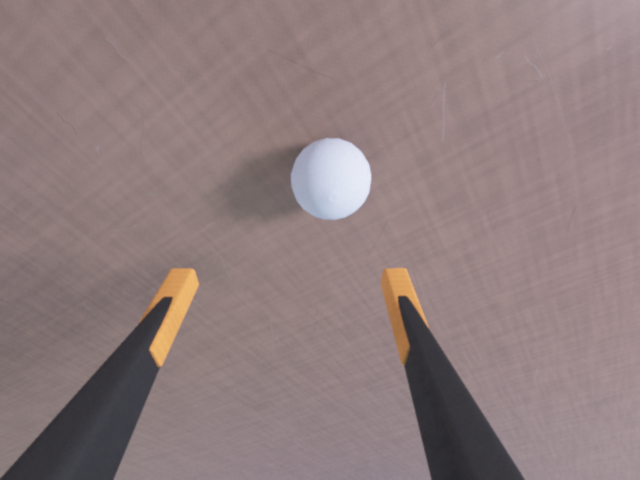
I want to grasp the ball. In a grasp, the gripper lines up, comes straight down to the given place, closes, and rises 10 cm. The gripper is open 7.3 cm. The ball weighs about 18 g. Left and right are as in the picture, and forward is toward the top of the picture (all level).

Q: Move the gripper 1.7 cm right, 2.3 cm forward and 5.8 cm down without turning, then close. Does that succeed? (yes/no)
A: yes

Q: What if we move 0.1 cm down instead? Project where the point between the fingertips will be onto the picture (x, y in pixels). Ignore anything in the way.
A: (289, 275)

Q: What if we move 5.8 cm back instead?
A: (296, 362)
